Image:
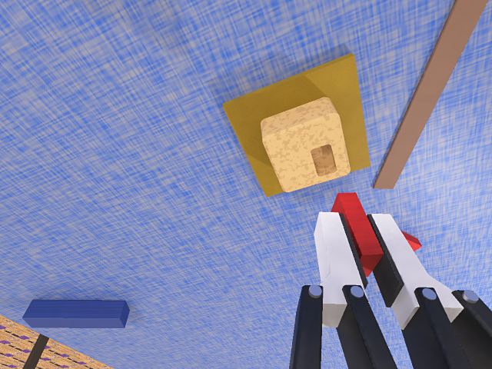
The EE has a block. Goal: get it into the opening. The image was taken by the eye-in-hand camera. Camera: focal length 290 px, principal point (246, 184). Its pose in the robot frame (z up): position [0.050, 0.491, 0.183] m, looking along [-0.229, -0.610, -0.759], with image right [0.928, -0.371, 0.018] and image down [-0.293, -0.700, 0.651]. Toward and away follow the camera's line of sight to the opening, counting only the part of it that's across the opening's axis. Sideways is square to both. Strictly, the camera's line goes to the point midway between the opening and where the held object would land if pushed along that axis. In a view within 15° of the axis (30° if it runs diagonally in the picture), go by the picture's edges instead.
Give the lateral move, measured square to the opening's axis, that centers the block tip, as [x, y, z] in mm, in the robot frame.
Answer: [-0.2, -2.0, 0.0]
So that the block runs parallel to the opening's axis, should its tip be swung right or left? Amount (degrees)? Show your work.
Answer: Tip at (341, 205)
30 mm back along its center line: (360, 254)
If it were straight, that would be at (359, 251)
The difference has a component of 0.7 px right
At about 2.24 px/mm, that's 0.7 / 2.24 = 0.3 mm
Its rear end leans asin(0.3 / 30) = 1° that way, so its tip points left
So: 1 degree right
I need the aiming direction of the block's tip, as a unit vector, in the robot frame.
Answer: [-0.02, 0.10, -0.99]
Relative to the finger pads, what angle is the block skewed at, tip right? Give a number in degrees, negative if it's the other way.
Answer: -6
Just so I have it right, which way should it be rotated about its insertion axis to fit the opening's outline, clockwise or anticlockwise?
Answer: Anticlockwise
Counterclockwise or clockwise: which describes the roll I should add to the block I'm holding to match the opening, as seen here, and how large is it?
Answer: Counterclockwise, 23°.
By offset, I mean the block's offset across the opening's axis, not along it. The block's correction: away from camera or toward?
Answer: Away from the camera.
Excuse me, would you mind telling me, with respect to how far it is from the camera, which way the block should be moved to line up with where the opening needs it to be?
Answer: Farther from the camera
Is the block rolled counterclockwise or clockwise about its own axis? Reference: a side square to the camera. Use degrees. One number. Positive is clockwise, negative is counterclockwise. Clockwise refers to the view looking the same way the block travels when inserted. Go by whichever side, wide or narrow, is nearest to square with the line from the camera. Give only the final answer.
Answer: 28
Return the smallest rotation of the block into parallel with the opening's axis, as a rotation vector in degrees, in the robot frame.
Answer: [-6, -1, 0]
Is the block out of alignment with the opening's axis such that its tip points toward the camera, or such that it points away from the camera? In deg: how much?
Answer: 6 degrees toward
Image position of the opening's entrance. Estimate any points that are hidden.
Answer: (324, 161)
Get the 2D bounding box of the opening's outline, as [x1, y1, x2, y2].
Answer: [309, 143, 337, 177]
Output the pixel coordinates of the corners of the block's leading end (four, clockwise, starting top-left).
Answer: (337, 192), (356, 192), (345, 217), (328, 217)
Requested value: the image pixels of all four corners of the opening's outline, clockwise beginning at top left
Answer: (309, 150), (330, 143), (337, 171), (318, 177)
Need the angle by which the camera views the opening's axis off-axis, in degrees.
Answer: 39
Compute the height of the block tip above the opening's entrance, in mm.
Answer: 43.5
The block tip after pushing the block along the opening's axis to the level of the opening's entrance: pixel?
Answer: (323, 158)
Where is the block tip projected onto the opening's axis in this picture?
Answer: (341, 208)
